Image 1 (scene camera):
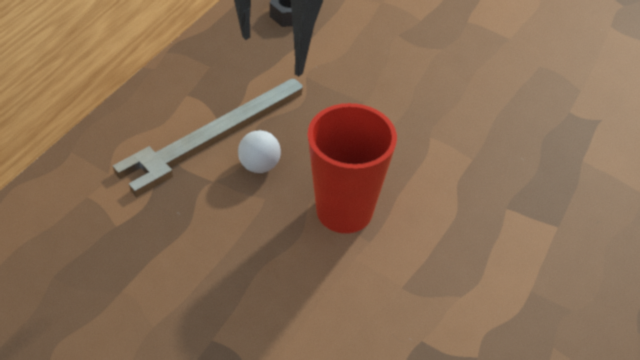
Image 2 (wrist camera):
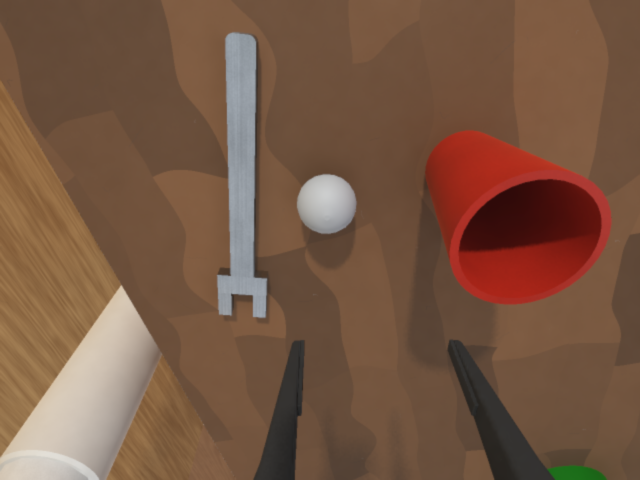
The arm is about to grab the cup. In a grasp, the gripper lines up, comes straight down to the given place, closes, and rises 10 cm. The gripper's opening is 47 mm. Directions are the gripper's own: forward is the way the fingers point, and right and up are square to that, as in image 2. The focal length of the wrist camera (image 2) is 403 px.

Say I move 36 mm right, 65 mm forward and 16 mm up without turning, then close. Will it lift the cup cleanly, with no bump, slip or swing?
Yes

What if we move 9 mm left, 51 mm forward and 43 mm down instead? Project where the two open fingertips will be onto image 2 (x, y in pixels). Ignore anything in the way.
(290, 332) and (386, 332)

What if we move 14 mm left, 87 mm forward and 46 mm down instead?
(286, 291) and (368, 291)
